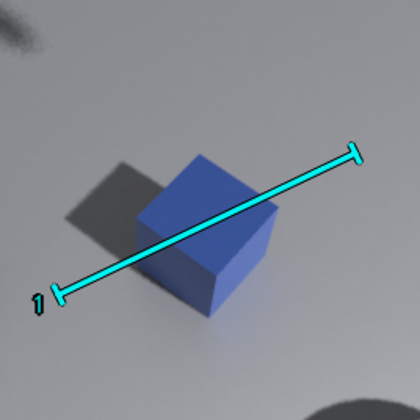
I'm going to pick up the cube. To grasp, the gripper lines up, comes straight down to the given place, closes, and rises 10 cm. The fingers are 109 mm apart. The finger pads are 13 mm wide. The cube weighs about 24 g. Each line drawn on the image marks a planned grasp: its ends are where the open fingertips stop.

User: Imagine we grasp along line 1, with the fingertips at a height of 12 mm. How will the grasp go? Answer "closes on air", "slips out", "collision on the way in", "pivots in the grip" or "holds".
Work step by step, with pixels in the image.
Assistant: Open fingertips: [58, 294] and [355, 153]
Way in: clear.
The fingers overlap it by 18 mm from their tips.
Width at the pads: 33 mm
Once gripped, the pads press on it about 10° from head-on.
Weight: about 24 g
Center of mass: [204, 237], 6 mm horizontally from the middle of where it's gripped
The pads can hold that.
Answer: holds
